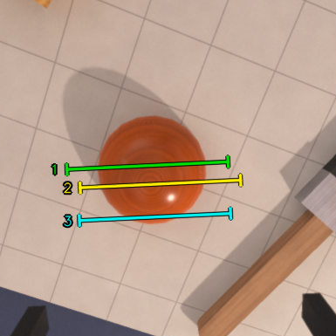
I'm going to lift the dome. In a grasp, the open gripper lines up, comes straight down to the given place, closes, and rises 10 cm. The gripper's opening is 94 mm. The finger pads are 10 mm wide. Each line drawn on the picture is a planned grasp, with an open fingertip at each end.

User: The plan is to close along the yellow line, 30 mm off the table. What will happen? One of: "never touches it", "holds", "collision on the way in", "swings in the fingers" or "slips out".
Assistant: slips out
